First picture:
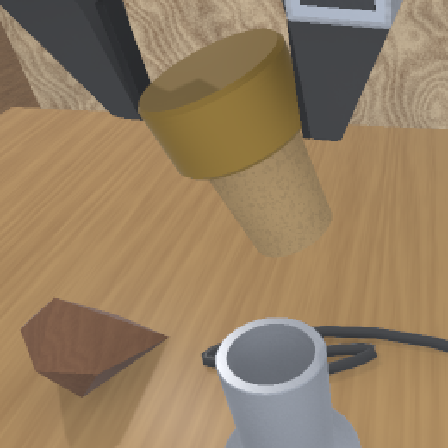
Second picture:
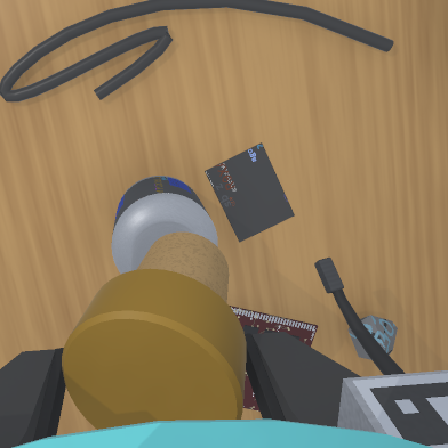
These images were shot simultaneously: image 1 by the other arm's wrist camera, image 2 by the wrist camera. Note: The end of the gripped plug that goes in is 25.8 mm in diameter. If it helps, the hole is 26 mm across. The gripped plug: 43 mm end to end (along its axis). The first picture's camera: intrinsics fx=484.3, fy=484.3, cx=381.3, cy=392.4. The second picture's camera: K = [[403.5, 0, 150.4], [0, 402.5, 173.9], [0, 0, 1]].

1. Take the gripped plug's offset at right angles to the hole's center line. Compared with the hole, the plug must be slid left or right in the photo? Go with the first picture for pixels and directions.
Left

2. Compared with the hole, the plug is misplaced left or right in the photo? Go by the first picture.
Right

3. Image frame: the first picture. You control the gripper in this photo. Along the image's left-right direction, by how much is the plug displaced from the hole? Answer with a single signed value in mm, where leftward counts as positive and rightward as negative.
-12 mm

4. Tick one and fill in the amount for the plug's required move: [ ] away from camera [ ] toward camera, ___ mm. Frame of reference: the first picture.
Toward camera, 21 mm

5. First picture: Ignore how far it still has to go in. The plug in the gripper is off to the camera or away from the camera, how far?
Away from the camera, 21 mm.

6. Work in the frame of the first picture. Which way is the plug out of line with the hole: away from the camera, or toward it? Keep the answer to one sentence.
It is out of line away from the camera.

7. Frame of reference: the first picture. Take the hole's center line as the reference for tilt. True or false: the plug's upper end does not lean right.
true
